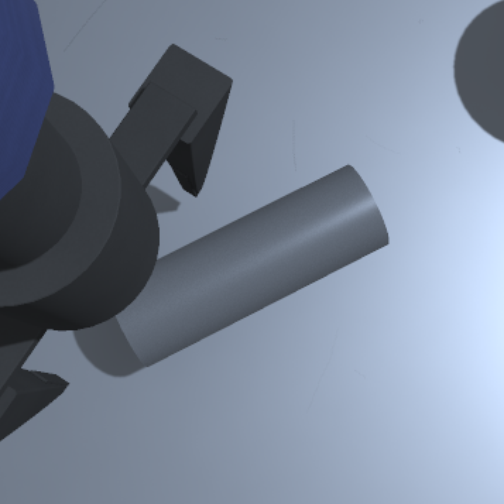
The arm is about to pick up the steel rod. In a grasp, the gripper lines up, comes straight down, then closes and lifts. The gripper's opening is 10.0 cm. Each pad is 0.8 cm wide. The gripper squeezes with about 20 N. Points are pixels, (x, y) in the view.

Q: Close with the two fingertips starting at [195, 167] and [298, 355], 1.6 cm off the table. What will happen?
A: It's held firmly, and lifts cleanly.
